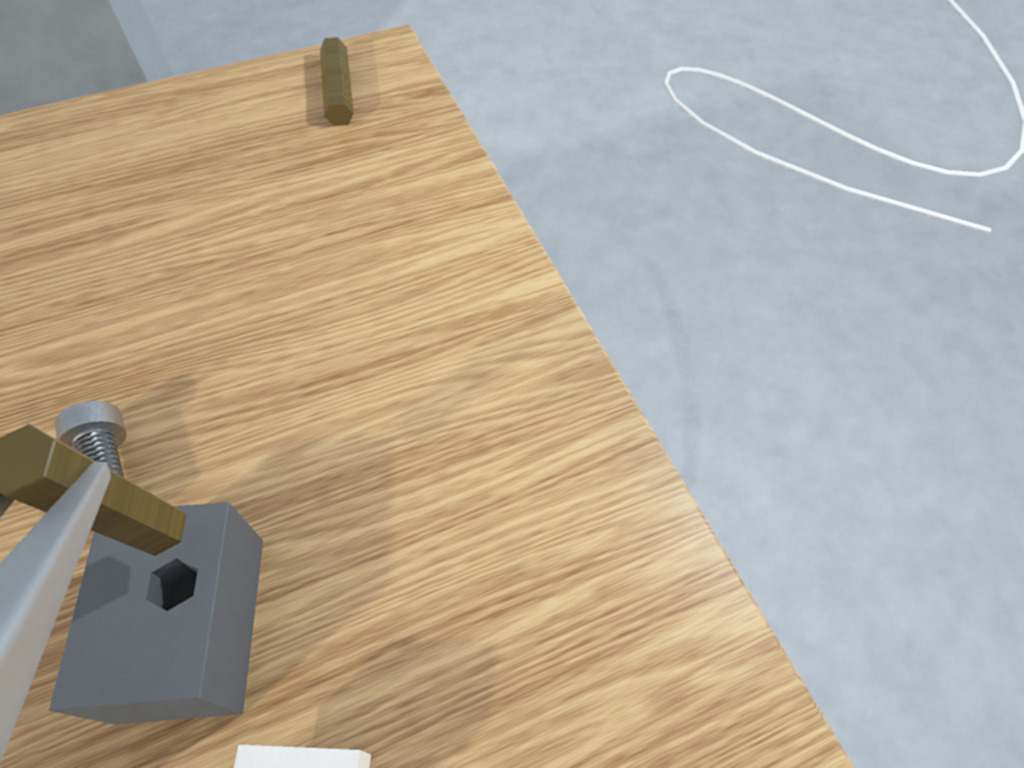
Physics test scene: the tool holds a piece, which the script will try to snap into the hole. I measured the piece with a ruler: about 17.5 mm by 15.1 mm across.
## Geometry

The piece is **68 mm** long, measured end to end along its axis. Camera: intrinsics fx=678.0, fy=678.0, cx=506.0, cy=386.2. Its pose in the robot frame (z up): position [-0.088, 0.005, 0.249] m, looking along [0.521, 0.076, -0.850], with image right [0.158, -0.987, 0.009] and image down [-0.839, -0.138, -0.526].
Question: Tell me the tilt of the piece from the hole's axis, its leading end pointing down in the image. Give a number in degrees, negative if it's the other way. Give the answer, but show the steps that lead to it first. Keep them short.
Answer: Leading end at x=161, y=528
50 mm back along its center line: x=65, y=482
If it were straight, that would be at x=78, y=460
The difference has a component of 22.5 px down in the image
At about 3.86 px/mm, that's 22.5 / 3.86 = 5.8 mm
Its rear end leans asin(5.8 / 50) = 7° that way, so its leading end points up in the image
Answer: -7
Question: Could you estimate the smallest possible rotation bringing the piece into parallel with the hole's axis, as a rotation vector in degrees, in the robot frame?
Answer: [1, 7, 0]
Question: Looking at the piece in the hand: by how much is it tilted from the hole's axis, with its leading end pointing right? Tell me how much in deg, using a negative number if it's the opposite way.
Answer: +2
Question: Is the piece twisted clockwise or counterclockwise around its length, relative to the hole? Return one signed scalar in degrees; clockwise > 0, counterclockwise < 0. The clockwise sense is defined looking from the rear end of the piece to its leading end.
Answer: +4
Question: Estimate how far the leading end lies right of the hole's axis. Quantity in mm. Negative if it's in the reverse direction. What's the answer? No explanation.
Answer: +0.3
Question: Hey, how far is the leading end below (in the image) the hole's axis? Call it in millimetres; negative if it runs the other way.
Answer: -12.8
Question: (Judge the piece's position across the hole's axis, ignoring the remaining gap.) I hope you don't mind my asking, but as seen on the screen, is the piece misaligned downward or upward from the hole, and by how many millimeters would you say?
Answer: Upward, 12.8 mm
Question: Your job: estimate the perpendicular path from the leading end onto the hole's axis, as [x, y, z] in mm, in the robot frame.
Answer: [-12.7, -1.7, 0.0]
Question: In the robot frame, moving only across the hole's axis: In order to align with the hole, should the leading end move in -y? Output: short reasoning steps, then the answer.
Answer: Move right ≈ -0.3 mm, along [0.16, -0.99, 0.00]
Move down in the image ≈ 12.8 mm, along [-0.99, -0.16, 0.00]
y: -0.3 × -0.99 + 12.8 × -0.16 = -1.8 mm
Answer: Yes
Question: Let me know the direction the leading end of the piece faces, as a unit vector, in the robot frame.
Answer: [0.12, -0.01, -0.99]
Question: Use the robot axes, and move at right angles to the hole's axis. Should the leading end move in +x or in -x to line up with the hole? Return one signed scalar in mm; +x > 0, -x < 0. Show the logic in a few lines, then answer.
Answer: Move right ≈ -0.3 mm, along [0.16, -0.99, 0.00]
Move down in the image ≈ 12.8 mm, along [-0.99, -0.16, 0.00]
x: -0.3 × 0.16 + 12.8 × -0.99 = -12.7 mm
Answer: -12.7
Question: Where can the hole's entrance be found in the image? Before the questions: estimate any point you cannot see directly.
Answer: x=172, y=584
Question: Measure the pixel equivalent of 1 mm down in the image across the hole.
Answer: 3.1
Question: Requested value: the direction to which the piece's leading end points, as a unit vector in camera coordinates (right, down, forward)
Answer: [0.02, 0.42, 0.91]
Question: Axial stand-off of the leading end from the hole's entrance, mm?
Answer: 17.3 mm
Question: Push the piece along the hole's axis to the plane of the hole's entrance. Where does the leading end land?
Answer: x=183, y=546
